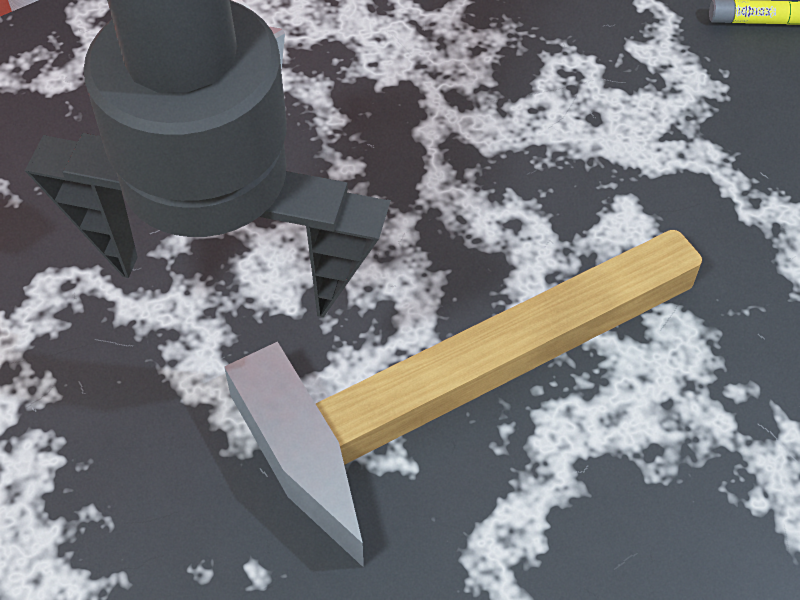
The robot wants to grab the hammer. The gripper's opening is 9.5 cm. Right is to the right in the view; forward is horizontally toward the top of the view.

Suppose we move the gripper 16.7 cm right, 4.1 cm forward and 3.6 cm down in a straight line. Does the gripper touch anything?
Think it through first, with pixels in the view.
Path of the gripper's tip: [226, 286] to [554, 261]
Height above the table: 7.9 cm to 4.3 cm
Nothing is in the way.
Answer: No
